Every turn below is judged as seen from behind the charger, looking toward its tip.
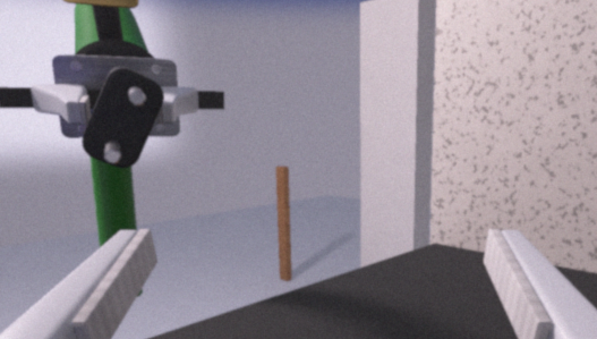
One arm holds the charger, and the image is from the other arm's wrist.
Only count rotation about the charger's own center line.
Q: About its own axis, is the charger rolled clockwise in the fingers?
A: no

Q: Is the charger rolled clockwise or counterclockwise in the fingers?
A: counterclockwise
